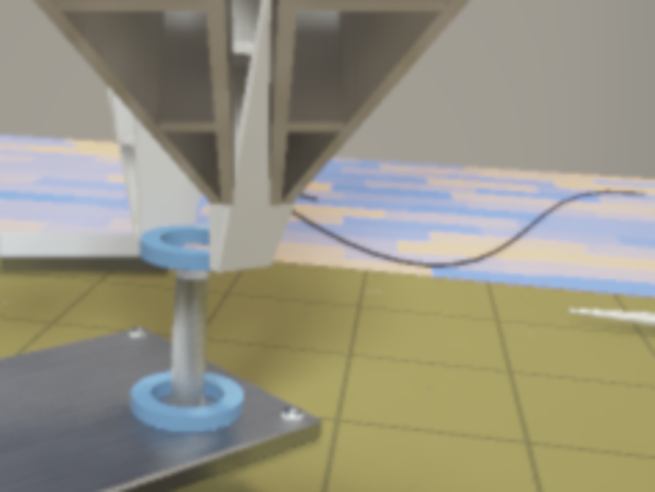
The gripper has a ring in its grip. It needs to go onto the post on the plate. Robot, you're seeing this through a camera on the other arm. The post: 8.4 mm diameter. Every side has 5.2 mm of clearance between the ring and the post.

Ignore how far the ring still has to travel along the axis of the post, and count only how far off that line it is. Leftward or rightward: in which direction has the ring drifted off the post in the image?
Rightward

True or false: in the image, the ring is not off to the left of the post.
True

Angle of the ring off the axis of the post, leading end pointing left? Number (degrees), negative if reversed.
0

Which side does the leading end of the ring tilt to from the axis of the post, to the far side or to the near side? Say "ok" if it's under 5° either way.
ok

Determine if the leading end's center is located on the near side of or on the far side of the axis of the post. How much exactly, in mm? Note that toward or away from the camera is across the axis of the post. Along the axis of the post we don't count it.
Hard to tell from this view: somewhere between 3.0 mm to the near side and 8.0 mm to the far side. I'd look again from closer, or from another side.

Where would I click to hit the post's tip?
[192, 274]

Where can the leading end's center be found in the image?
[197, 255]

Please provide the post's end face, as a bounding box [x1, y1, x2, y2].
[175, 269, 209, 279]

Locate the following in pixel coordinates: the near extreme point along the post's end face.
[191, 279]

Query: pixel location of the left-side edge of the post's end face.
[175, 273]

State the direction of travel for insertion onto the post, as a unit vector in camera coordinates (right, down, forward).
[-0.05, 0.97, 0.23]

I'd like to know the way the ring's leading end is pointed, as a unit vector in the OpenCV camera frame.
[-0.05, 0.97, 0.23]

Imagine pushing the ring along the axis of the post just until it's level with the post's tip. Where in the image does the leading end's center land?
[196, 274]
